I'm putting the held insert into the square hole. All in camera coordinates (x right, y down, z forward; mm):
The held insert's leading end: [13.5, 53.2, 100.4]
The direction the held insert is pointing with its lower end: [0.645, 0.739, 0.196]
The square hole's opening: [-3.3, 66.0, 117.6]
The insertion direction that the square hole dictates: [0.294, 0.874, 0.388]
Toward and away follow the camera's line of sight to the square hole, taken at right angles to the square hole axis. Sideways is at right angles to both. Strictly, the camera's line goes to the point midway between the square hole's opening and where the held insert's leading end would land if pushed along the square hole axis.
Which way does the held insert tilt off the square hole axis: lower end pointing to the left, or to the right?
Right

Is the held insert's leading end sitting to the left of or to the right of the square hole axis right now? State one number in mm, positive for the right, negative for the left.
17

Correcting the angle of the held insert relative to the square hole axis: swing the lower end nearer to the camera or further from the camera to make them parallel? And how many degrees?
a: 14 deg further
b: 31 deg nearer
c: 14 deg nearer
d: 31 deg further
a

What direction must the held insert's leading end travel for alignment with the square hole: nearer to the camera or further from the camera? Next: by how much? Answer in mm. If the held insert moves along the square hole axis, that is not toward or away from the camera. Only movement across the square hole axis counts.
Further, 17 mm
